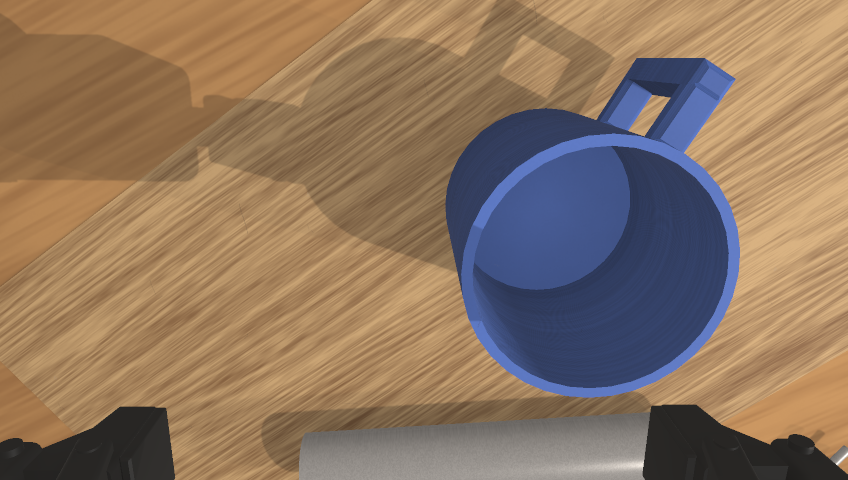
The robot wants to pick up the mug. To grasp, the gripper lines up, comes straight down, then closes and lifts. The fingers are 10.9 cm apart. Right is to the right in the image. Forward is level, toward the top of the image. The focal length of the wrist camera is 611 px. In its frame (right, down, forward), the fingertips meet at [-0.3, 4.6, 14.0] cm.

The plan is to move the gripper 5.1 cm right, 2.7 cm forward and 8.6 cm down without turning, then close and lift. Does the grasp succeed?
Yes

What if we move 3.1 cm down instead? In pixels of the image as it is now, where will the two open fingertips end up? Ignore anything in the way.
[213, 374] and [605, 373]

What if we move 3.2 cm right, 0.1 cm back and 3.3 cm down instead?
[329, 372] and [712, 370]

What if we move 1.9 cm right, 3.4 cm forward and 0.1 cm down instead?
[243, 301] and [745, 301]
